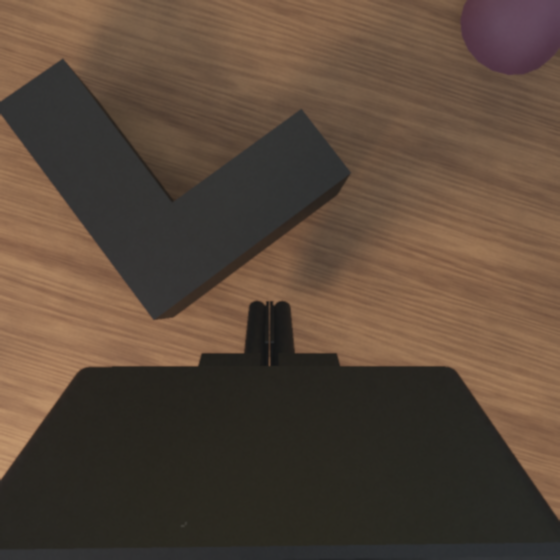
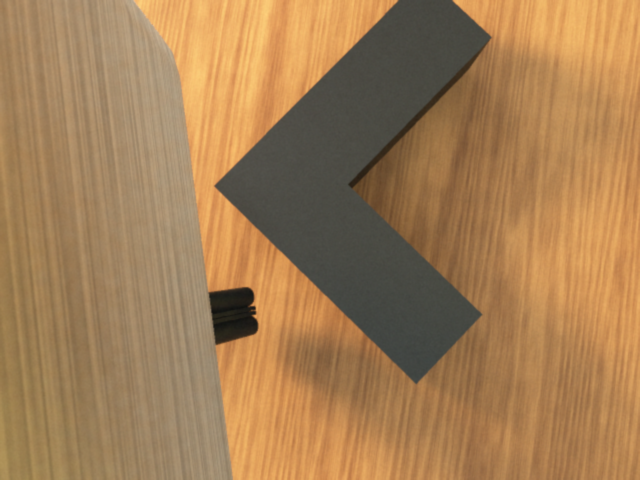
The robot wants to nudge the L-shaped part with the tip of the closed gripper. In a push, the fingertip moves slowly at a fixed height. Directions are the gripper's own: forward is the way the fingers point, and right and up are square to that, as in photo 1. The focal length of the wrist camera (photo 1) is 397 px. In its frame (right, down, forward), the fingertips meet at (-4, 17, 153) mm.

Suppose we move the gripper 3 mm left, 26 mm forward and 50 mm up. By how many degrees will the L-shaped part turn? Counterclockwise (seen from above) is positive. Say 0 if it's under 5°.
28
